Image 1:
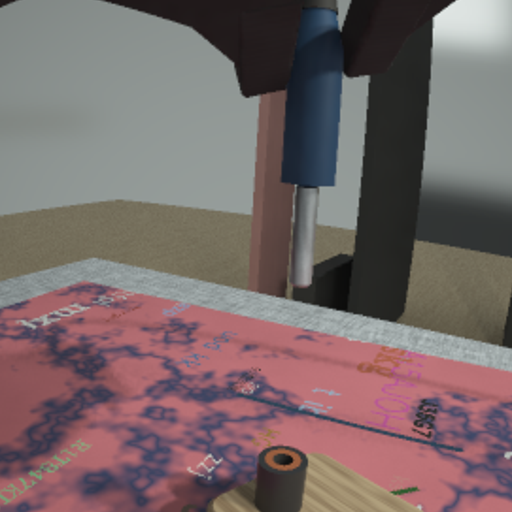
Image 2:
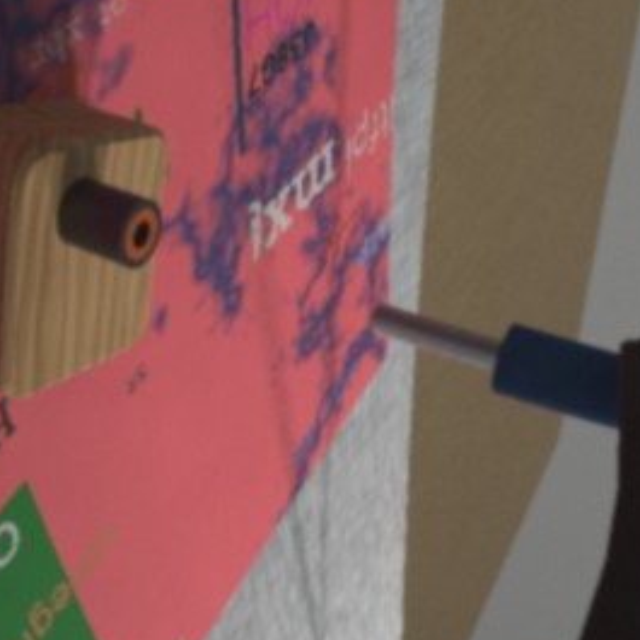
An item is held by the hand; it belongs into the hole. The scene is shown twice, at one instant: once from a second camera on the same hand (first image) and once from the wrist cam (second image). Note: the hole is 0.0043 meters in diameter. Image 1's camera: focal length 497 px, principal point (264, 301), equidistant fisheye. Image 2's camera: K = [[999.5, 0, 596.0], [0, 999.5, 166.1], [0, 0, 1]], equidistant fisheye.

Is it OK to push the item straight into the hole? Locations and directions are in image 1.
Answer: Yes. It's lined up and straight, so push it straight in.
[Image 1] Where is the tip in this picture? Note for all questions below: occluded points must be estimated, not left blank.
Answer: (300, 285)
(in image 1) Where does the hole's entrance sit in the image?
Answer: (283, 459)
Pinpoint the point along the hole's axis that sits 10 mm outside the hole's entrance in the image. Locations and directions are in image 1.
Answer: (287, 418)
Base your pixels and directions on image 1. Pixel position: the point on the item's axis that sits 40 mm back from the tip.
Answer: (316, 56)
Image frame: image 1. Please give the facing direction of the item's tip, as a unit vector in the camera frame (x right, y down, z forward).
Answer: [-0.06, 0.95, 0.30]
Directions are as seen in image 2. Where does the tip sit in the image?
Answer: (373, 316)
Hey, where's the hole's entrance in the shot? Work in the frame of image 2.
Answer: (141, 234)
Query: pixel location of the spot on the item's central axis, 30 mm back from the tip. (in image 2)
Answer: (596, 385)
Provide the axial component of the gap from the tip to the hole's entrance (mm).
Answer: 37.4 mm
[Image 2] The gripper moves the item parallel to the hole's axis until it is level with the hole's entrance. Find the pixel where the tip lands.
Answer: (141, 234)
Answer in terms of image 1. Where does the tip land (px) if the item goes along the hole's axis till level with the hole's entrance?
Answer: (283, 459)
